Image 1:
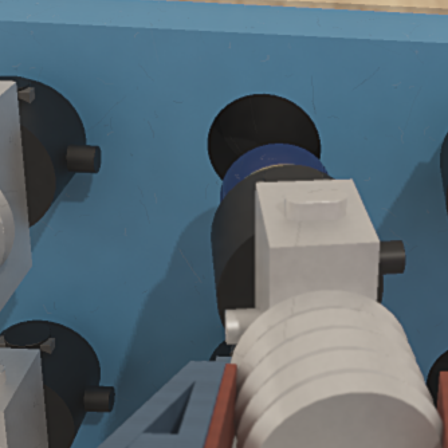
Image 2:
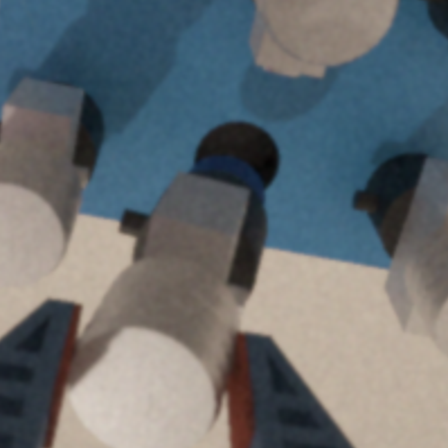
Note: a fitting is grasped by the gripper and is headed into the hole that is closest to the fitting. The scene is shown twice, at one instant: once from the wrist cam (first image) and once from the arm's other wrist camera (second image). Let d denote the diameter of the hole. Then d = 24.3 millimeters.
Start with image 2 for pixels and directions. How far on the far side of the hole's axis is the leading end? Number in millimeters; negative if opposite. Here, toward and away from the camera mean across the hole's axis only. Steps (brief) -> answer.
Image 2: leading end at [223, 194], hole at [237, 161]
Image 1: leading end at [276, 193], hole at [264, 147]
Let g be the gap along the axis, d the offset away from image 2's camera, and s the offset to the right in image 2
s ≈ -4.6 mm
In image 2 it looks 7.6 mm out along the axis: 0.39 g + 0.92 d + 0.03 s = 7.6
In image 1 it looks 7.7 mm out along the axis: 0.38 g - 0.76 d + 0.53 s = 7.7
Solving: g = 23.5 mm, d = -1.6 mm
=> -1.6
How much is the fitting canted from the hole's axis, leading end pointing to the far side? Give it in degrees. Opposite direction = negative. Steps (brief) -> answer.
Leading end at [223, 194]
50 mm back along its center line: [181, 295]
If it were straight, that would be at [234, 307]
The difference has a component of 15.7 px to the near side
At about 4.57 px/mm, that's 15.7 / 4.57 = 3.4 mm
Its tail end leans asin(3.4 / 50) = 4° that way, so its leading end points to the far side
=> 4
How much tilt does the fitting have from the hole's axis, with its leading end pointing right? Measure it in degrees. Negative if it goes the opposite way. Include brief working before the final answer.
Leading end at [223, 194]
50 mm back along its center line: [181, 295]
If it were straight, that would be at [234, 307]
The difference has a component of 50.9 px left
At about 5.29 px/mm, that's 50.9 / 5.29 = 9.6 mm
Its tail end leans asin(9.6 / 50) = 11° that way, so its leading end points right
=> 11
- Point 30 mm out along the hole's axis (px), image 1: [245, 207]
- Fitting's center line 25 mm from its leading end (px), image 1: [291, 254]
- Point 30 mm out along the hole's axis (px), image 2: [244, 209]
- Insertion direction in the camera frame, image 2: [-0.02, -0.36, 0.93]
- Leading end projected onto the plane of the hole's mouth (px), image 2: [219, 158]
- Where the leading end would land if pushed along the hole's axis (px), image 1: [287, 148]
